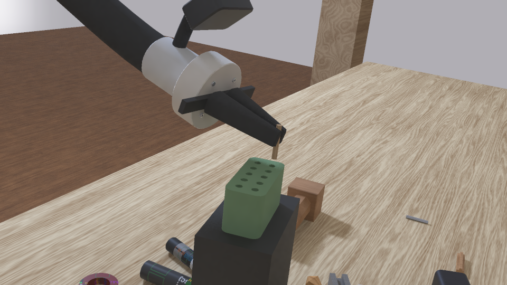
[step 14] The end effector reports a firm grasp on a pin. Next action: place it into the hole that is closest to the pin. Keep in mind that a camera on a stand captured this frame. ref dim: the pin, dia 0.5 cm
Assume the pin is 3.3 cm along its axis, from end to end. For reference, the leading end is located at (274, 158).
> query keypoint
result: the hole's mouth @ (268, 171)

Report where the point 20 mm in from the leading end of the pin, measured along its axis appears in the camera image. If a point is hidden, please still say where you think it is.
(277, 138)

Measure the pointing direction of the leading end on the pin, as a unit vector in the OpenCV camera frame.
[-0.13, 0.94, 0.31]

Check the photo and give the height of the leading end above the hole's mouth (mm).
14.1 mm

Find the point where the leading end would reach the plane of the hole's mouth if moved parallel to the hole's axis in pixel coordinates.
(272, 172)

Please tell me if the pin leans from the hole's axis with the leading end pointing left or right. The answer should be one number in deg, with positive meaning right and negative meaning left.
-1

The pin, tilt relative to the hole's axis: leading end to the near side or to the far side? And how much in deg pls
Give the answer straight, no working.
near side, 3°

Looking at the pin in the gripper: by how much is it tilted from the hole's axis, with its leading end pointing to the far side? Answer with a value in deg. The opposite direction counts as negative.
-3

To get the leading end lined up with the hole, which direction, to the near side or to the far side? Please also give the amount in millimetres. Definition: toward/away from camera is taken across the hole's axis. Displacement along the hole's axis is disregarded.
Unclear from this view: somewhere between 7.0 mm to the near side and 4.0 mm to the far side. I'd look again from closer, or from another side.

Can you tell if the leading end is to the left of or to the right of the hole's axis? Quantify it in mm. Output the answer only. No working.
right, 3.9 mm

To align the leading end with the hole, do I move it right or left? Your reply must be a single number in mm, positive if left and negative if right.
3.9

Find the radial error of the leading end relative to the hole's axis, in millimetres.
4.5 mm
